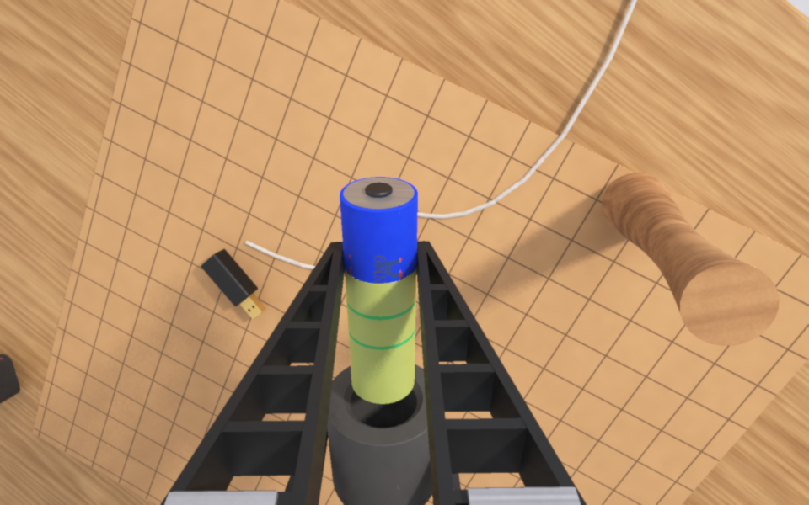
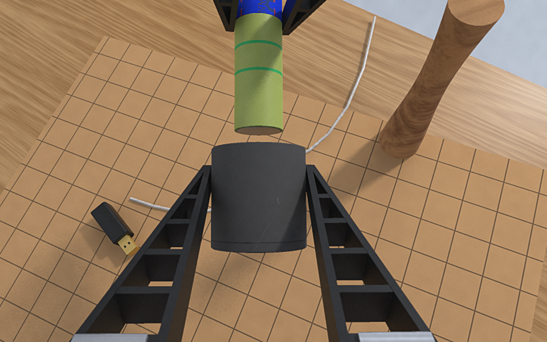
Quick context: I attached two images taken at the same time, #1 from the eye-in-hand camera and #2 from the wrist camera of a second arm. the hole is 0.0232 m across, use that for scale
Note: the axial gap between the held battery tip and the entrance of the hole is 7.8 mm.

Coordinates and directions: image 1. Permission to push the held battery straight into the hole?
Yes. It's lined up and straight, so guide it straight in.
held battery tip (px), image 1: (383, 380)
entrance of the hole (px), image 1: (383, 397)
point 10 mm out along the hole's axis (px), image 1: (383, 376)
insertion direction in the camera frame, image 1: [0.00, 0.84, 0.54]
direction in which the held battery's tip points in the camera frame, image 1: [0.00, 0.84, 0.54]
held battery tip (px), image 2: (258, 131)
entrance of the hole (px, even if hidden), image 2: (258, 149)
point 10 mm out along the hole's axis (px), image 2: (258, 126)
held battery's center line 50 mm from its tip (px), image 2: (258, 19)
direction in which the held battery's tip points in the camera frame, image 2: [0.01, 1.00, -0.08]
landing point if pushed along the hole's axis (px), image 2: (258, 149)
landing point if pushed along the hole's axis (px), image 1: (383, 397)
